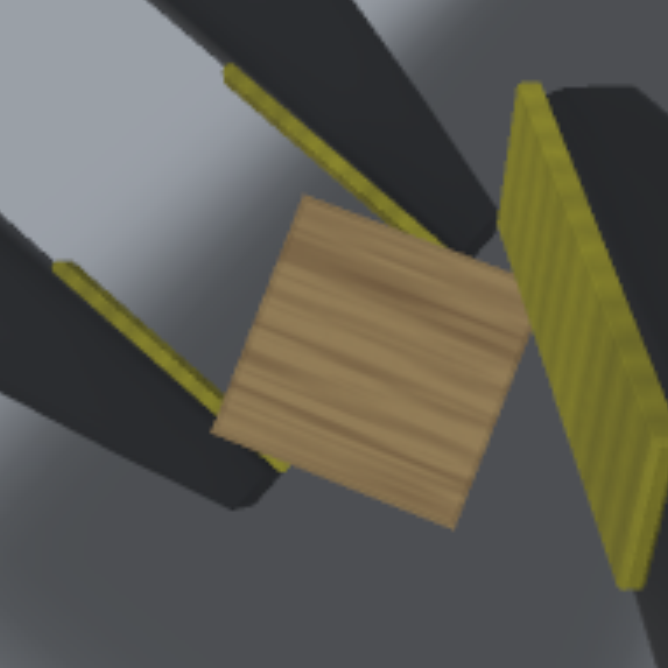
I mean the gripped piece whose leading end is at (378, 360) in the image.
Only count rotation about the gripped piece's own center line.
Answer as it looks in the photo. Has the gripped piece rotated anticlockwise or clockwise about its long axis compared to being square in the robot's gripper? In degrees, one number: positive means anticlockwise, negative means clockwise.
20
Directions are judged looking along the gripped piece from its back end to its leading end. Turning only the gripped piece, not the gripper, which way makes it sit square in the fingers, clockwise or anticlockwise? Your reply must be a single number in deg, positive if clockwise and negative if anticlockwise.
-20
